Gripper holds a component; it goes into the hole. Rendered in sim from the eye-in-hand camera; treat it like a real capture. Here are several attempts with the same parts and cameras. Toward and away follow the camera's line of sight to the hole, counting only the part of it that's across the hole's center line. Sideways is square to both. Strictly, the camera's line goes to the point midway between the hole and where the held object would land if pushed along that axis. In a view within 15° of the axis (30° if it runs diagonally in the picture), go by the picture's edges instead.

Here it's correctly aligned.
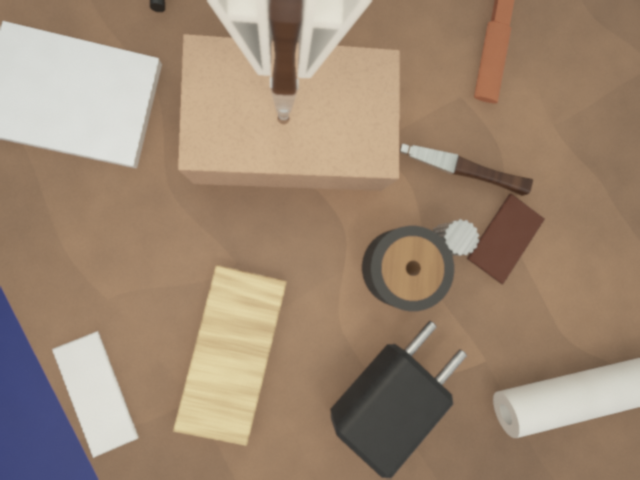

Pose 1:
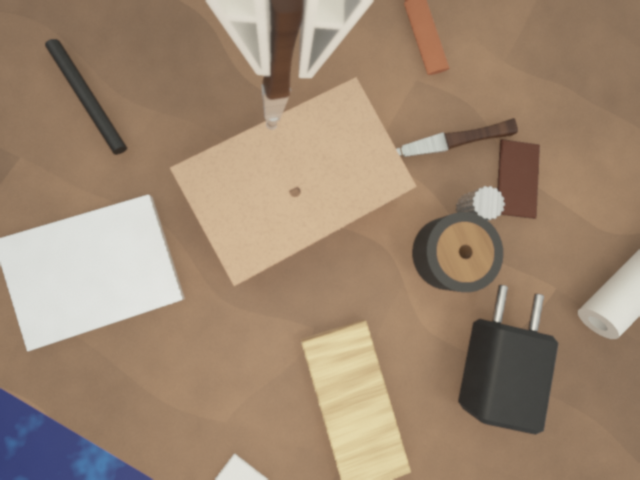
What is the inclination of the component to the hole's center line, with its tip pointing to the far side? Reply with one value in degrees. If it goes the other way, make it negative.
-5
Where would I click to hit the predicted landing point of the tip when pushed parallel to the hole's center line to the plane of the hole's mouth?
(271, 135)

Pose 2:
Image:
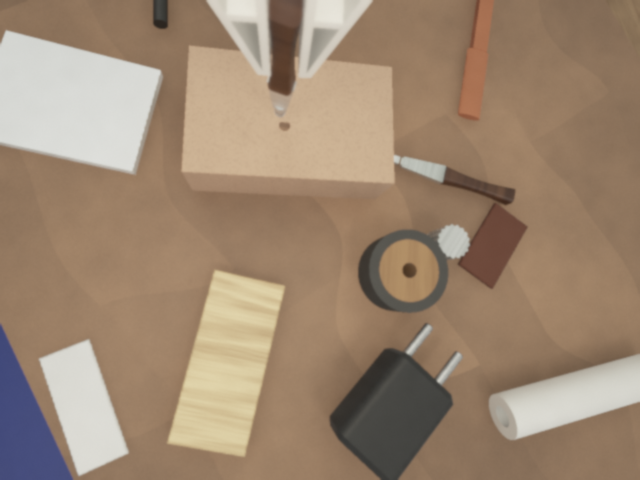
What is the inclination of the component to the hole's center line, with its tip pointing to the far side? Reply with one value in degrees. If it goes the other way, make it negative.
7
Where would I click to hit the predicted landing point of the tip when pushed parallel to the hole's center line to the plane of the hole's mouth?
(278, 124)

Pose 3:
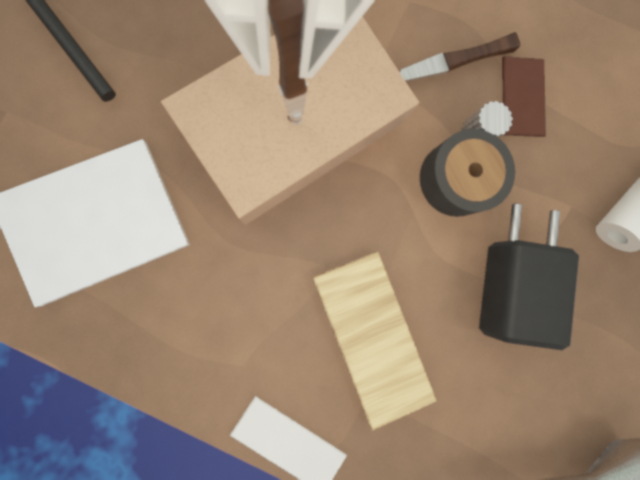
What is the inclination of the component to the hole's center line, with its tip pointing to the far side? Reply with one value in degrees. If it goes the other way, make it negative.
-2
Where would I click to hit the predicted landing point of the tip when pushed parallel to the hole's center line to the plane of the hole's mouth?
(296, 122)

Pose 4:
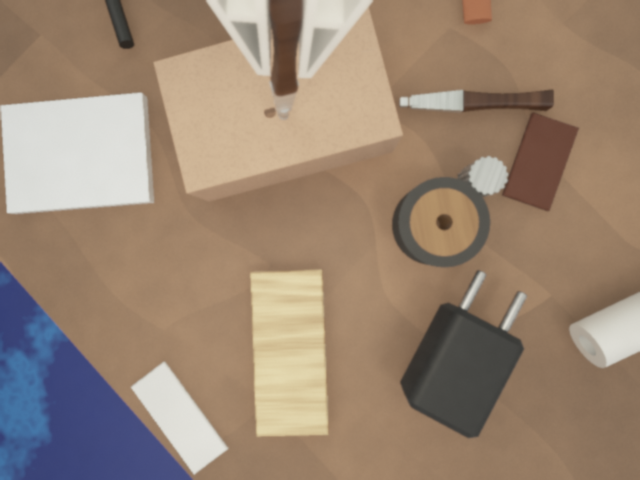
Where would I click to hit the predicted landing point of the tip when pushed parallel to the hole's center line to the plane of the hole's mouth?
(283, 115)

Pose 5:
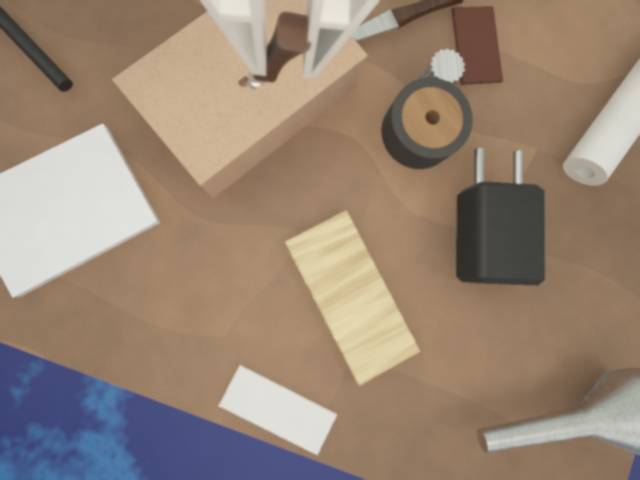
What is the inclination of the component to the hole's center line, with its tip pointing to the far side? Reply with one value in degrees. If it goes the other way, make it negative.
18
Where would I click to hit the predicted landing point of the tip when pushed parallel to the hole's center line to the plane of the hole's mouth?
(254, 93)
